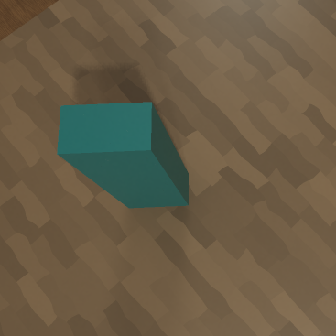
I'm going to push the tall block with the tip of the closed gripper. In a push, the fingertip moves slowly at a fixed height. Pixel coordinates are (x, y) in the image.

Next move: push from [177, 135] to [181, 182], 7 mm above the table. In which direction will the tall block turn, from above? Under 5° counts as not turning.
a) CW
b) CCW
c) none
a
